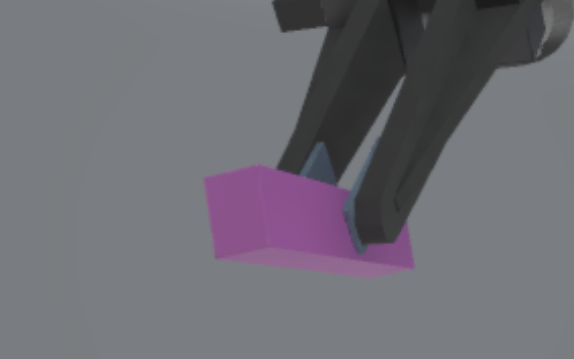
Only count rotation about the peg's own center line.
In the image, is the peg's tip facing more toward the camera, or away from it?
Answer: toward
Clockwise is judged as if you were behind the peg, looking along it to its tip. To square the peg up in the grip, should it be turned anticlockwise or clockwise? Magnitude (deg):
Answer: 8° anticlockwise
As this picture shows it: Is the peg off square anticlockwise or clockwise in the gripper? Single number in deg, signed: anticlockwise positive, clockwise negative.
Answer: 8
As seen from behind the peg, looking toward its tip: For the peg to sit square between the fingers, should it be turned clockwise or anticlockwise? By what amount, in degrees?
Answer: 8° anticlockwise
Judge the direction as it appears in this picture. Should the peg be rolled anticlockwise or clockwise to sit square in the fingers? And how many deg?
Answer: 8° clockwise
